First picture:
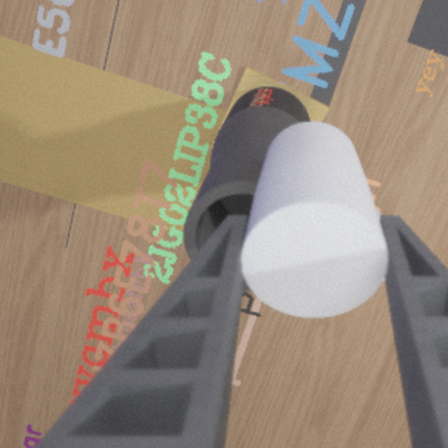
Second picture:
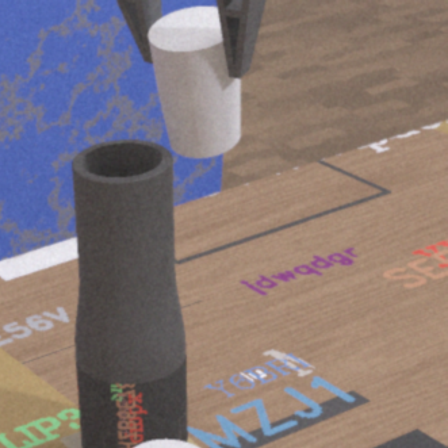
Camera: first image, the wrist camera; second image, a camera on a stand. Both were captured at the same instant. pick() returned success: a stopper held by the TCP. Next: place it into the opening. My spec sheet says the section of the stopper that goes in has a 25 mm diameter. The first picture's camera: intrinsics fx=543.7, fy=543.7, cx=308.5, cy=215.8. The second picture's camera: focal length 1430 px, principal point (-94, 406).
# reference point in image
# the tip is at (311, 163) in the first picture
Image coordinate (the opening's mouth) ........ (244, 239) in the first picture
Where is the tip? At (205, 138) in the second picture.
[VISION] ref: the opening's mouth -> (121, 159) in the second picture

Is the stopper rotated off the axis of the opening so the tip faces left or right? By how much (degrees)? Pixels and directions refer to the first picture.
left, 1°
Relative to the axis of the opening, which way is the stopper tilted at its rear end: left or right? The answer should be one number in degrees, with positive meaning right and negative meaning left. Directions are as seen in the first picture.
1
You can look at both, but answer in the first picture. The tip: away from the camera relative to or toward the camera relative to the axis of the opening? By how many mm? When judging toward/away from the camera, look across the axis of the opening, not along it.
toward, 23.2 mm
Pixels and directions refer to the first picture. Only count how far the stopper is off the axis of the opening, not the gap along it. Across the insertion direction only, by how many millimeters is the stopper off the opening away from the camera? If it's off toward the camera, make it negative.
-23.2 mm
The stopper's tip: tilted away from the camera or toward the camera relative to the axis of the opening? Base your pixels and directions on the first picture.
toward
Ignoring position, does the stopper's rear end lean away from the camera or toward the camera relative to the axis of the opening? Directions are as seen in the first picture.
away
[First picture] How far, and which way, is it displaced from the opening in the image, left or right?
14.5 mm right
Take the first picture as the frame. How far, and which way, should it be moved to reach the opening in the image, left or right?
14.5 mm left
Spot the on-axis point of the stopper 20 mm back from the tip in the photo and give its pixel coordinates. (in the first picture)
(313, 208)
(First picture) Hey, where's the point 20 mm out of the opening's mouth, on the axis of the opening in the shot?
(235, 278)
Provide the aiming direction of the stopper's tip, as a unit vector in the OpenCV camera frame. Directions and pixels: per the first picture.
[-0.01, -0.55, 0.84]
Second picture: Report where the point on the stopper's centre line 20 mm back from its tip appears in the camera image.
(198, 83)
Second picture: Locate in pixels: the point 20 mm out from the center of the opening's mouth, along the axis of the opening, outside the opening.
(119, 100)
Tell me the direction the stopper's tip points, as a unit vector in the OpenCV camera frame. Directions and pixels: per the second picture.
[0.23, 0.73, 0.64]
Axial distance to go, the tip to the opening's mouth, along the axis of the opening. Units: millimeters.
2.0 mm
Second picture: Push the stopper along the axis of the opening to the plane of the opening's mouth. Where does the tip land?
(205, 144)
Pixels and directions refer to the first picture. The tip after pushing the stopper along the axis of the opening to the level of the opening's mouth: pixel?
(311, 161)
